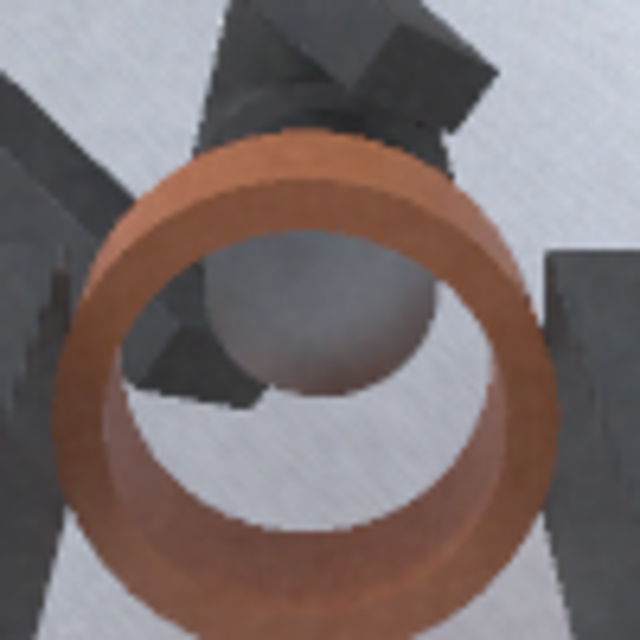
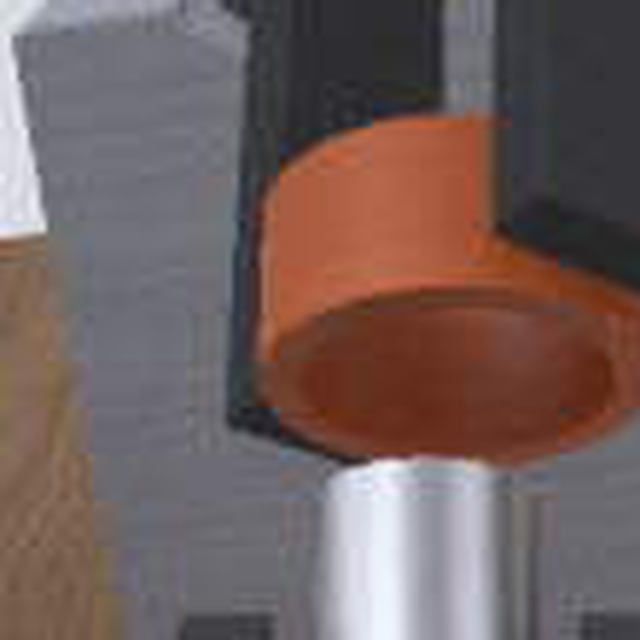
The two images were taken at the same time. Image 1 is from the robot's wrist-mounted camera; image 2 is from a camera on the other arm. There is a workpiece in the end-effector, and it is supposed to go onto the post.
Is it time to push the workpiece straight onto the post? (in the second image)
Yes. It's lined up and straight, so guide it straight on.
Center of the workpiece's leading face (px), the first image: (306, 358)
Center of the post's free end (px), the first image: (321, 285)
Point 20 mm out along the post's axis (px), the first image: (323, 354)
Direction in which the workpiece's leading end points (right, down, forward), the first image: [-0.03, -0.16, 0.99]
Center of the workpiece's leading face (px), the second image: (458, 386)
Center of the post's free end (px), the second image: (425, 505)
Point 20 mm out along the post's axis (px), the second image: (425, 304)
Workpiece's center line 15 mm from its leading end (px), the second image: (456, 241)
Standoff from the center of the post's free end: 0.0119 m
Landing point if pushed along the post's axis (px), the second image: (459, 508)
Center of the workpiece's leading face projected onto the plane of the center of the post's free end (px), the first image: (306, 317)
